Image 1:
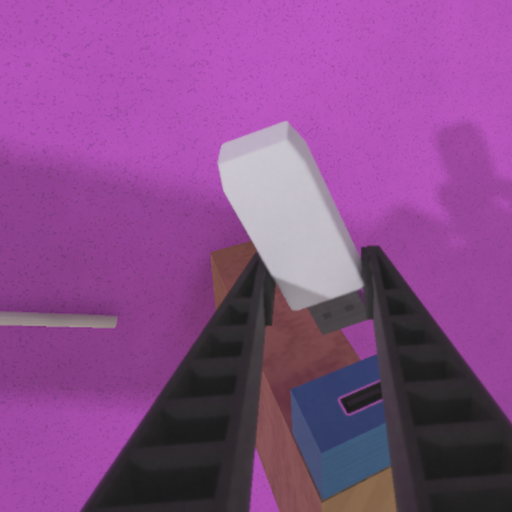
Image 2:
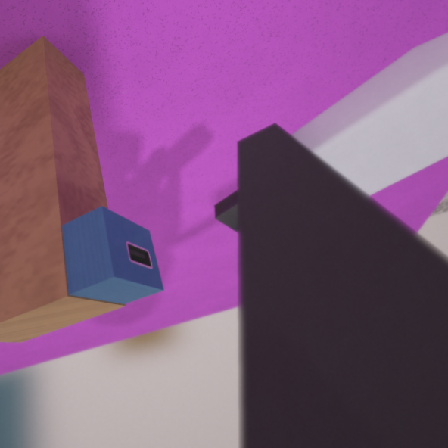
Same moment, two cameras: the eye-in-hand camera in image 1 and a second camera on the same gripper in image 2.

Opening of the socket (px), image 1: [365, 397]
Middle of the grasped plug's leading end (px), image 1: [345, 320]
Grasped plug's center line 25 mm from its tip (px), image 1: [306, 244]
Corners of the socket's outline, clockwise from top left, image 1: [339, 399], [381, 381], [390, 395], [347, 414]
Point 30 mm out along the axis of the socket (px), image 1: [365, 301]
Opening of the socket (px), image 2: [139, 255]
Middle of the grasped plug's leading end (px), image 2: [231, 223]
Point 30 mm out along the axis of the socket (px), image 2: [233, 217]
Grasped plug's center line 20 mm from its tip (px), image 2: [303, 179]
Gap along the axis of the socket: 0.0304 m
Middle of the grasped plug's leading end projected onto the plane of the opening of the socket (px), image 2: [129, 264]
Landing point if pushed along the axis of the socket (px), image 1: [347, 420]
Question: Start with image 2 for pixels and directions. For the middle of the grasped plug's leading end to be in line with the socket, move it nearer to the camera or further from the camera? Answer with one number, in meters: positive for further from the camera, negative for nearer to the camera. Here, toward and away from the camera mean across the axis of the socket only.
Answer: 0.0082
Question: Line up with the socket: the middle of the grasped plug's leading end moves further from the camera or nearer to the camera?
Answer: Further
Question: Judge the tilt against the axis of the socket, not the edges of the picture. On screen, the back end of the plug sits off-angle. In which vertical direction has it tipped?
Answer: Up
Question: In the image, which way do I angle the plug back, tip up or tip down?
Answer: Tip up
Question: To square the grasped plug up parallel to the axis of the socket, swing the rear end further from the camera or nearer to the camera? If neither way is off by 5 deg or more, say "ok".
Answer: Further
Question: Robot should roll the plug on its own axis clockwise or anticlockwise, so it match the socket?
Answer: anticlockwise
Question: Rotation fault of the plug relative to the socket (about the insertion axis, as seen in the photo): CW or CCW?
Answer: CW
